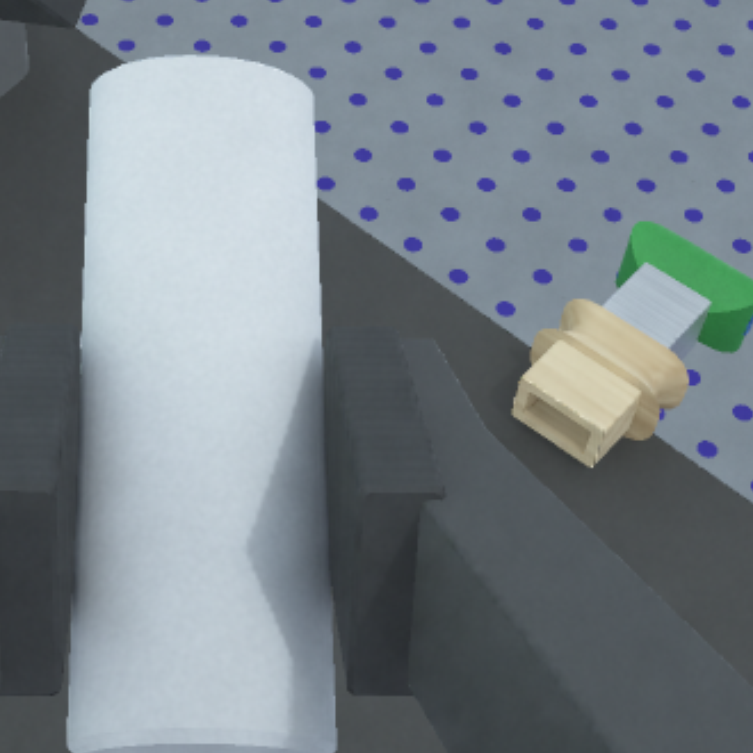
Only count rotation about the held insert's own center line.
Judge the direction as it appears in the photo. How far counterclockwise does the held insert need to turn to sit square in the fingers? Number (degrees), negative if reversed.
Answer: 3

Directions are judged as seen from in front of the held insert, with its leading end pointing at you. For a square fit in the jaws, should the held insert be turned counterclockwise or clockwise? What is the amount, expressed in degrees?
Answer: clockwise, 3°

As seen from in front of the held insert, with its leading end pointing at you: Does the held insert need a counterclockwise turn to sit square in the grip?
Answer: no

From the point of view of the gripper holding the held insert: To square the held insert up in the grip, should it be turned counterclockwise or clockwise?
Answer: counterclockwise
